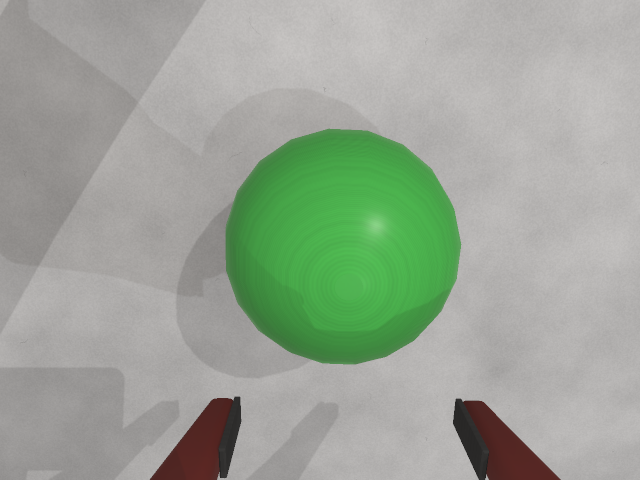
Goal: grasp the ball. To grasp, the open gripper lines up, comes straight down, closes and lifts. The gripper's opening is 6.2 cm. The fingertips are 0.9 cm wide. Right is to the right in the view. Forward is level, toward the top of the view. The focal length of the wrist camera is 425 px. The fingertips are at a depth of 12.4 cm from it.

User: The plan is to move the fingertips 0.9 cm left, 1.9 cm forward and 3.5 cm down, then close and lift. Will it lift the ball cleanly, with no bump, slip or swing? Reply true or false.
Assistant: false
